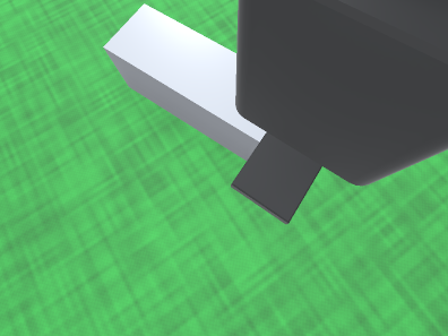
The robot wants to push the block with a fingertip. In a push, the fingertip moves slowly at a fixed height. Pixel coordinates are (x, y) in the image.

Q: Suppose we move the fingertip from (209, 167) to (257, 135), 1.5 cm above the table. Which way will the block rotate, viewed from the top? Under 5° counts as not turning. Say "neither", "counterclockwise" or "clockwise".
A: counterclockwise
